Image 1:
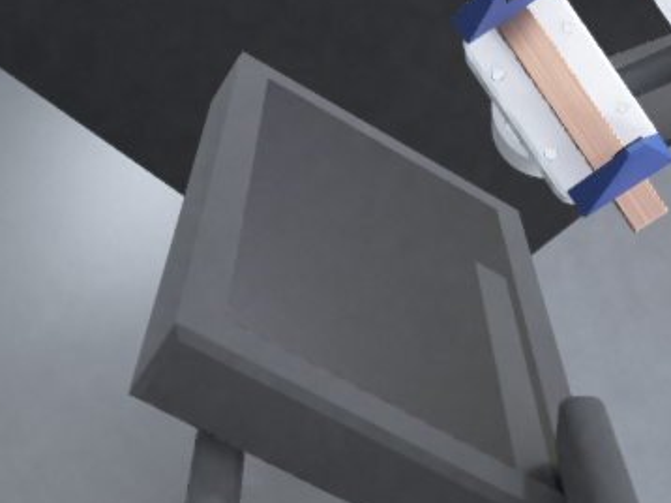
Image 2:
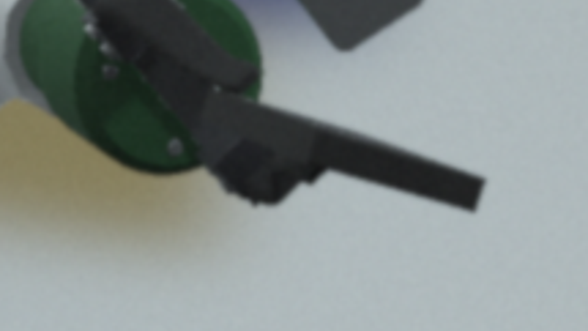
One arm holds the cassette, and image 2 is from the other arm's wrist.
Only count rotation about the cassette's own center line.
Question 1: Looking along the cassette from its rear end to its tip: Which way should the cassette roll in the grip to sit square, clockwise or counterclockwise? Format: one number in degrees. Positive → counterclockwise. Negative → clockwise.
31.6
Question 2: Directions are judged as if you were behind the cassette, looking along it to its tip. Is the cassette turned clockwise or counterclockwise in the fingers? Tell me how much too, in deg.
Clockwise, 31.6 deg
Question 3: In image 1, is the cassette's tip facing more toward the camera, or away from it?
Away
